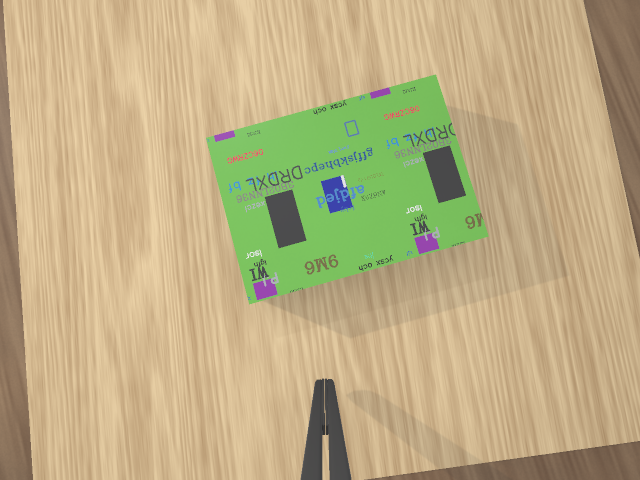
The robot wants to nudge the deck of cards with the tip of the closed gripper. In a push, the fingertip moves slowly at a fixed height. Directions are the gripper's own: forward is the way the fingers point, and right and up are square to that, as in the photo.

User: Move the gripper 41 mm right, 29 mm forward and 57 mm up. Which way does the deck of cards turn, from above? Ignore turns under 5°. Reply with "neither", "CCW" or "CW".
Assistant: CCW
